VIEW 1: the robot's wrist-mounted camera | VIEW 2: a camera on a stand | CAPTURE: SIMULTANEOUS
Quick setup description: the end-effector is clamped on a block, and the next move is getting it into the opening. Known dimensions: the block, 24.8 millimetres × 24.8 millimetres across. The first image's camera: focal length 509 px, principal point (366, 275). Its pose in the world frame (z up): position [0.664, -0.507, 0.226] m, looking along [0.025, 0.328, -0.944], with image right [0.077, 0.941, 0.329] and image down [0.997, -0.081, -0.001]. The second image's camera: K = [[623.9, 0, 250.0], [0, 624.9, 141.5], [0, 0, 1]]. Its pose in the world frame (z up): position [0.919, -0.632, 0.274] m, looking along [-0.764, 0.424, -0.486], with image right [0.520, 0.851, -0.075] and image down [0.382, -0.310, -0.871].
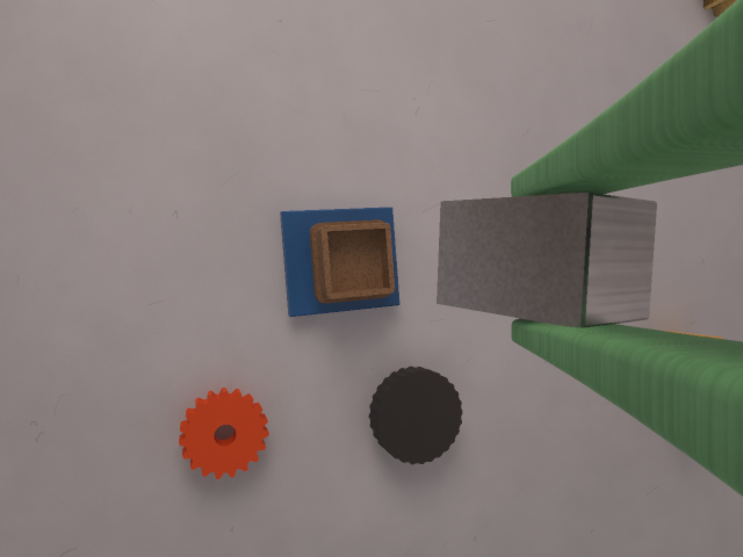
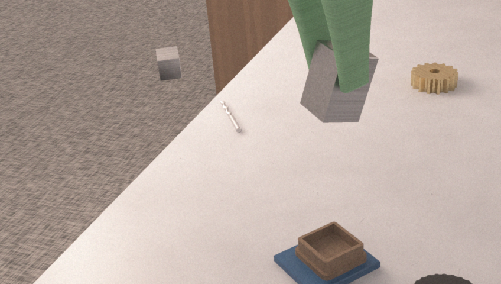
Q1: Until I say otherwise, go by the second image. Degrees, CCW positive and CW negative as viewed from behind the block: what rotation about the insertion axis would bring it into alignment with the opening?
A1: 4.1°
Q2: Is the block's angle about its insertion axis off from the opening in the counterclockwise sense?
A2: No.
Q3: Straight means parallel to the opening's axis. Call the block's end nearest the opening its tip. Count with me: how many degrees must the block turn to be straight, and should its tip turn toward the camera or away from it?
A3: 5.0 degrees, away from the camera.
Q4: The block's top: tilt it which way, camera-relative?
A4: Toward the camera.
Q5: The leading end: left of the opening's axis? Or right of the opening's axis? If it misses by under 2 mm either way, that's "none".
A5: none
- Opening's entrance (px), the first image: (359, 260)
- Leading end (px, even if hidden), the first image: (472, 253)
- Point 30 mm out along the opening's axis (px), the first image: (384, 257)
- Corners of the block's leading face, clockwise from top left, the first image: (440, 203), (504, 209), (500, 296), (436, 301)
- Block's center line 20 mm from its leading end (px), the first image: (538, 256)
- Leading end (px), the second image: (328, 113)
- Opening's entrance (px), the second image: (330, 240)
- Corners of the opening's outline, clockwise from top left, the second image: (301, 238), (333, 223), (359, 243), (326, 259)
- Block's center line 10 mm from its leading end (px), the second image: (333, 97)
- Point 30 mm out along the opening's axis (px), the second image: (329, 202)
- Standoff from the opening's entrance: 92.4 mm
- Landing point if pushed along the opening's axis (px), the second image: (330, 241)
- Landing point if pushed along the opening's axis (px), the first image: (358, 262)
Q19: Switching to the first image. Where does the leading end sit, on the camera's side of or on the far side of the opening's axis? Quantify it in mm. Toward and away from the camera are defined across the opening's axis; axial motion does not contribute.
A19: 0.3 mm to the camera's side
